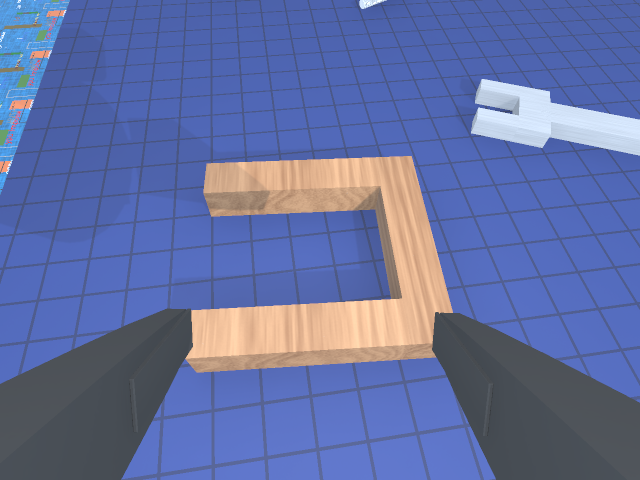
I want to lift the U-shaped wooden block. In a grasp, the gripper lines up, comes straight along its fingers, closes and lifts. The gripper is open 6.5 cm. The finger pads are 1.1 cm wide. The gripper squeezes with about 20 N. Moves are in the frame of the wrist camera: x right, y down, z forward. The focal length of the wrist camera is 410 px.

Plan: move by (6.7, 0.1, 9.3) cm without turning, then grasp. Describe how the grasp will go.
A finger hits the U-shaped wooden block on the way in.
